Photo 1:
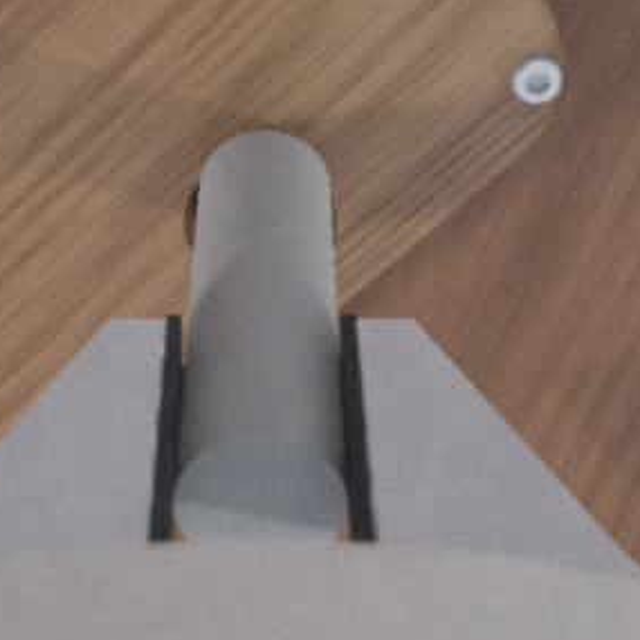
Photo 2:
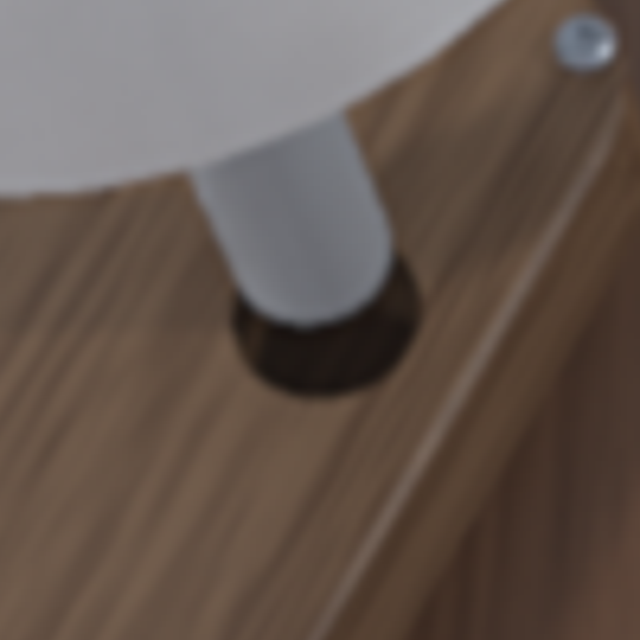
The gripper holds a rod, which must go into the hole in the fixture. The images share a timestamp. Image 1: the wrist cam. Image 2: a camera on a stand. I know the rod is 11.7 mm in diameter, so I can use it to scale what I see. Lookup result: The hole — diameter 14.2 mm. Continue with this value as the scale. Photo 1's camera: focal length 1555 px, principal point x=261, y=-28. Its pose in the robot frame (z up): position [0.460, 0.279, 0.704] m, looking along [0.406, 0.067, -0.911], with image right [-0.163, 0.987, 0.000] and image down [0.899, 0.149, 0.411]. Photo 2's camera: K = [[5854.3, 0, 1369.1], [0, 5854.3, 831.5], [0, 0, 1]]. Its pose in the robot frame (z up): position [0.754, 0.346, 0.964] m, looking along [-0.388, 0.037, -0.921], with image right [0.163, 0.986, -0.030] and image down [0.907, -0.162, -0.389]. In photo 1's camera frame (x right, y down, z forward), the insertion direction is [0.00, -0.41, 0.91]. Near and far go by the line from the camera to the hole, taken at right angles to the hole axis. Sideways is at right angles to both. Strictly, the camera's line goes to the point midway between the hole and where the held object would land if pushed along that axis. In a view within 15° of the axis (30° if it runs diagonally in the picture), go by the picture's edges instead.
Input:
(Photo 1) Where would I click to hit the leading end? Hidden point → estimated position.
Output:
x=264, y=186
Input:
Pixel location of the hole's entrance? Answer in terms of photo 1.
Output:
x=260, y=223
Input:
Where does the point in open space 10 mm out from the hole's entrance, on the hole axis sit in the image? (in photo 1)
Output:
x=260, y=288
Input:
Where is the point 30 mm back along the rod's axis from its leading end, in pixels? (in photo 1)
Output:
x=261, y=407
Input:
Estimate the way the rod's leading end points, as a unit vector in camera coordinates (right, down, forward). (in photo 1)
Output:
[0.01, -0.41, 0.91]
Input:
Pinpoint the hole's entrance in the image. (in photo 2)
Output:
x=326, y=314
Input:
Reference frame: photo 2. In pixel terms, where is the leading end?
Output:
x=312, y=252
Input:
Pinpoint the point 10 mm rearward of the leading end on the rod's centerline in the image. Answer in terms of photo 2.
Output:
x=284, y=186
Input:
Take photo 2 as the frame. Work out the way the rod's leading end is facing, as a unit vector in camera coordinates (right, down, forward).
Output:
[0.04, 0.39, 0.92]
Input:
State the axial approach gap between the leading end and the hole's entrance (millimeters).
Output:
1 mm
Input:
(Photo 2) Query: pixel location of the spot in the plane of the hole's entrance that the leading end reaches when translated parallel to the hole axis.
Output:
x=315, y=260
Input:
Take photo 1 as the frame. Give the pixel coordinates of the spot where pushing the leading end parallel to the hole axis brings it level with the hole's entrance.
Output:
x=264, y=180
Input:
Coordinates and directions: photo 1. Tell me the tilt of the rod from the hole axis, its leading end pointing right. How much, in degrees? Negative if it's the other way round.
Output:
0.5
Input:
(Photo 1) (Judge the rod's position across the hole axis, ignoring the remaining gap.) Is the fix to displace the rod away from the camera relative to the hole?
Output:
Yes
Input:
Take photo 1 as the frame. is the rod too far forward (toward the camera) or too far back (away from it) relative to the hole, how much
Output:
too far forward, 5 mm
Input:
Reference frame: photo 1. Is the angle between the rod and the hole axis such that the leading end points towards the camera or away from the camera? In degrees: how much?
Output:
away, 0.2°
